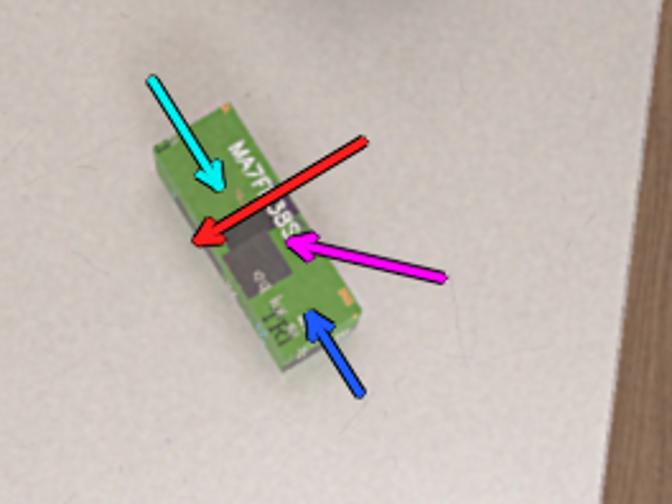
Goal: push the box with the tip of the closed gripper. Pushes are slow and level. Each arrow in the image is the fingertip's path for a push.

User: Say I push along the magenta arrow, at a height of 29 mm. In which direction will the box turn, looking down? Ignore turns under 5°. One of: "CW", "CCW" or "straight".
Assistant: CW
